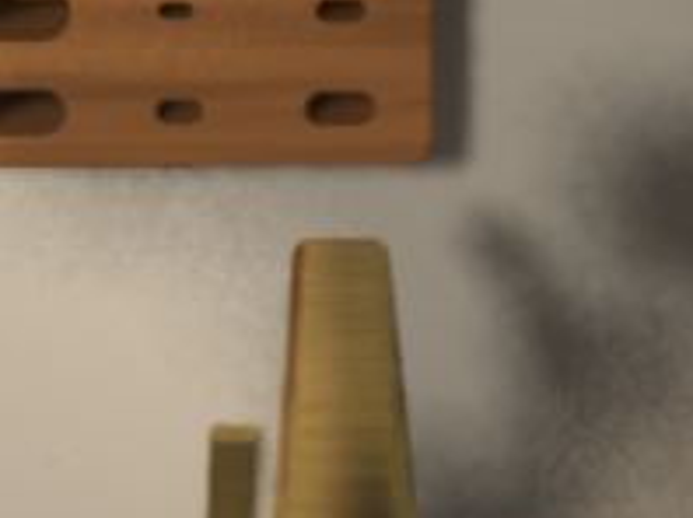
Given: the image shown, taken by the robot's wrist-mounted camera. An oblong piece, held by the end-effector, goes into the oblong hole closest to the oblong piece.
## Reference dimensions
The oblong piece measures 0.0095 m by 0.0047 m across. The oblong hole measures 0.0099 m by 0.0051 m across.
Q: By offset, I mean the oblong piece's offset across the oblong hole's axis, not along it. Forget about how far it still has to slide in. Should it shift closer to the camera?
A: No

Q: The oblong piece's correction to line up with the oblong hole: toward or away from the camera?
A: Away
